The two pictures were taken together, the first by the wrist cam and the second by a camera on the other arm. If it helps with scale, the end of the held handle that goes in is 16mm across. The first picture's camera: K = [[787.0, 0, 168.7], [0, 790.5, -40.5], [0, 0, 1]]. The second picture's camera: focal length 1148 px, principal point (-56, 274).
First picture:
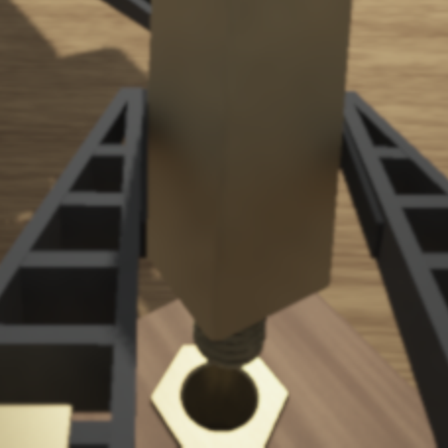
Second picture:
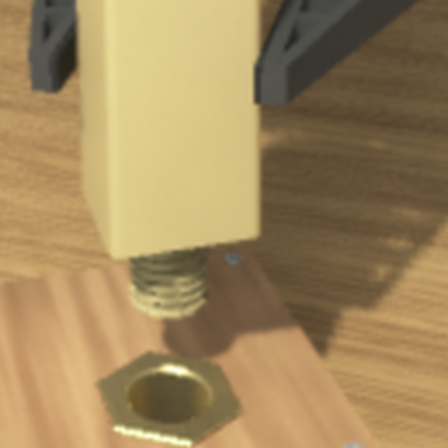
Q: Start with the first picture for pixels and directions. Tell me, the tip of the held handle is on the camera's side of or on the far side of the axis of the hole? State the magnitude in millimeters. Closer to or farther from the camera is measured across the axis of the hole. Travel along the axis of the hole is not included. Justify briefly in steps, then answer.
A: The first picture: lower end at (228, 339), hole at (219, 394)
The second picture: lower end at (168, 298), hole at (168, 394)
Let g be the gap along the axis, d the offset away from the first picture's camera, and s the offset to the right in the first picture
s ≈ 1.8 mm
In the first picture it looks 10.5 mm out along the axis: 0.62 g + 0.79 d - 0.01 s = 10.5
In the second picture it looks 19.9 mm out along the axis: 0.76 g - 0.61 d + 0.2 s = 19.9
Solving: g = 22.3 mm, d = -4.2 mm
So: Camera's side, 4.2 mm

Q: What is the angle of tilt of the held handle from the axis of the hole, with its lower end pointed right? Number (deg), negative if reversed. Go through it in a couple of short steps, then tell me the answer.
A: Lower end at (228, 339)
50 mm back along its center line: (240, 145)
If it were straight, that would be at (231, 146)
The difference has a component of 8.9 px right
At about 5.29 px/mm, that's 8.9 / 5.29 = 1.7 mm
Its rear end leans asin(1.7 / 50) = 2° that way, so its lower end points left
So: -2
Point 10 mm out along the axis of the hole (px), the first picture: (219, 363)
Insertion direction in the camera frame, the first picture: [0.02, 0.92, 0.39]
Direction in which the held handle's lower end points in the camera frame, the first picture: [-0.02, 0.92, 0.39]
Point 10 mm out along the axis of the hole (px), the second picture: (169, 358)
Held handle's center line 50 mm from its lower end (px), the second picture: (165, 76)
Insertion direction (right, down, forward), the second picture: [0.09, 0.83, 0.56]
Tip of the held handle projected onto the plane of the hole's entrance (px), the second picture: (166, 381)
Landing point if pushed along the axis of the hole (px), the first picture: (227, 411)

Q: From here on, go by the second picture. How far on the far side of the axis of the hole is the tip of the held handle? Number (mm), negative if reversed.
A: 4.4

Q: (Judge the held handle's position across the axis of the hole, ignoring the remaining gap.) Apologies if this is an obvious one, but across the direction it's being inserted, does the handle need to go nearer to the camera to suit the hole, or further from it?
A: nearer
